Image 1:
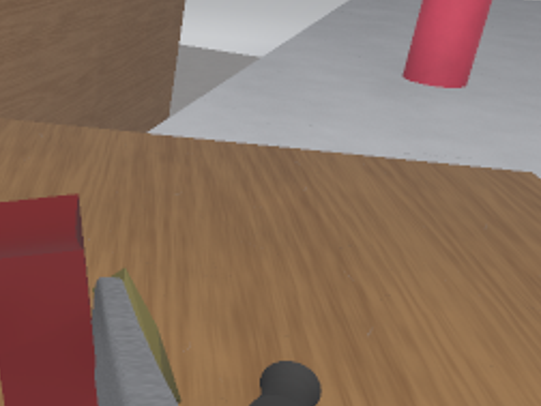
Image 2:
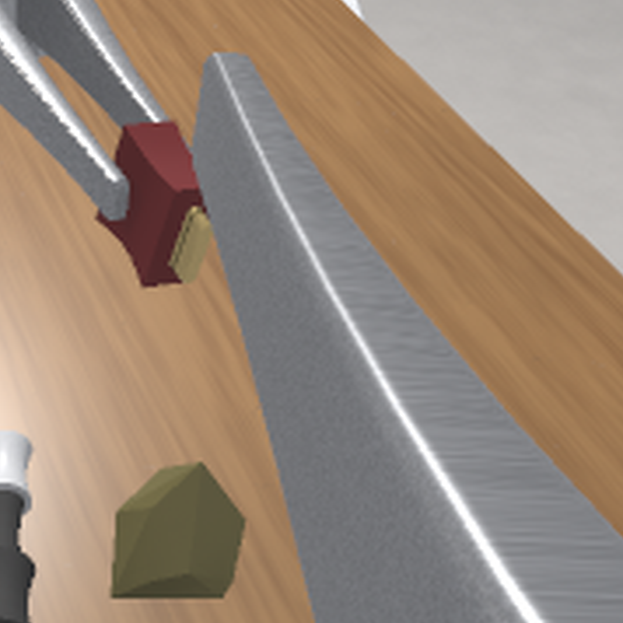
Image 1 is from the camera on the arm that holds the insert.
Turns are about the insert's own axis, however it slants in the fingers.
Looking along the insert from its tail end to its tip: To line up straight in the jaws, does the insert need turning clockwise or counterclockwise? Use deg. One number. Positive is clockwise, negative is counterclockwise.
11
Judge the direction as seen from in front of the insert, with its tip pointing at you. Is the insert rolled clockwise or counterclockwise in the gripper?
clockwise
